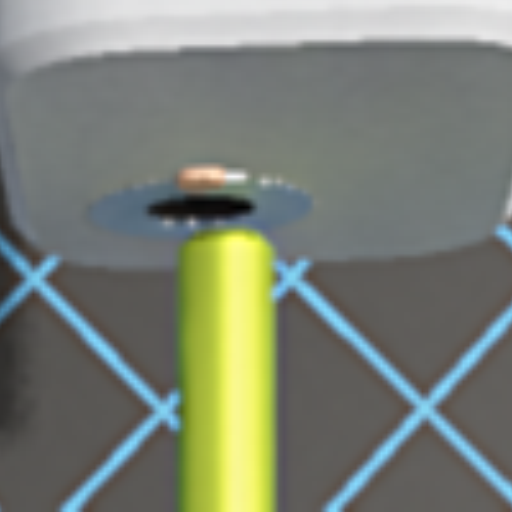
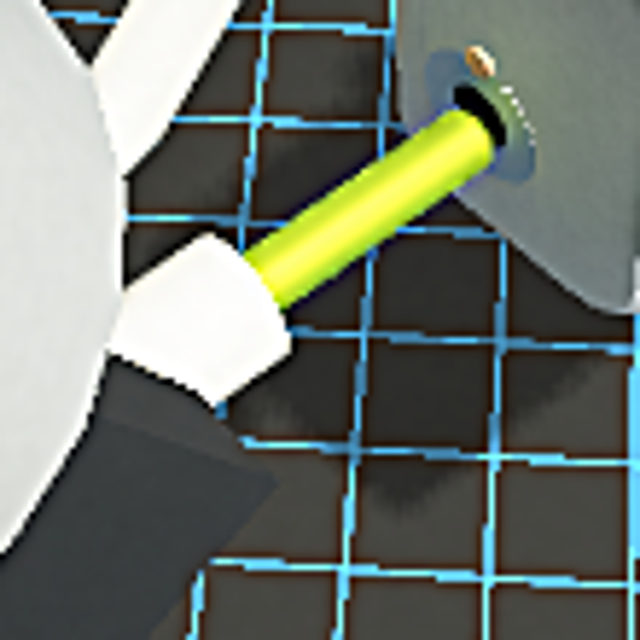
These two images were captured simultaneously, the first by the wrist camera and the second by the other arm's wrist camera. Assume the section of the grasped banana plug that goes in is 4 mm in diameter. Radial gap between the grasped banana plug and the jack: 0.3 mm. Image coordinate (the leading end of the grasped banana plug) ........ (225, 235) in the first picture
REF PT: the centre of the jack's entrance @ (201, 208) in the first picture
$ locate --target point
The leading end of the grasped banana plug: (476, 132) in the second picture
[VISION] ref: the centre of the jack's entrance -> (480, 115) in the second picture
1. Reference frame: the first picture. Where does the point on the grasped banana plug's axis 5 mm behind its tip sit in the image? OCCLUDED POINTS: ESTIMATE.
(225, 358)
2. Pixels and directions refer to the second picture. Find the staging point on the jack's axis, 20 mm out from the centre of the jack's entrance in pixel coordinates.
(229, 301)
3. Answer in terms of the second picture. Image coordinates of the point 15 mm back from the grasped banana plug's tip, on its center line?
(282, 268)
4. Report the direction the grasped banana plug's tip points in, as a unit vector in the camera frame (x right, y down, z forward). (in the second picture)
[0.78, -0.51, 0.37]
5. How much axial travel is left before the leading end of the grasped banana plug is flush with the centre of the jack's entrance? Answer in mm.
1.2 mm
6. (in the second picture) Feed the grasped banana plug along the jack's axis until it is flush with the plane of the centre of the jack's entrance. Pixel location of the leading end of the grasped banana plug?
(491, 121)
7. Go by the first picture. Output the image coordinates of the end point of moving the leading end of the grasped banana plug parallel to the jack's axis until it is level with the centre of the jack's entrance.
(224, 205)
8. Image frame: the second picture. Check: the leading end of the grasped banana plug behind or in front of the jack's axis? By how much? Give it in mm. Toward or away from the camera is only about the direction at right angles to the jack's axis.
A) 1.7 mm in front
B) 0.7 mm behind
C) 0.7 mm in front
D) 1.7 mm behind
C
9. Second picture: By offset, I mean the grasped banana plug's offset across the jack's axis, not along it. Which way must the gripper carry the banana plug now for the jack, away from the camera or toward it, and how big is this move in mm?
Away from the camera, 0.7 mm.
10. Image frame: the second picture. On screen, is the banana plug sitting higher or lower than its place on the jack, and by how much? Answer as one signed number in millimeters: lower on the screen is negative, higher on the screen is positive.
-0.7 mm
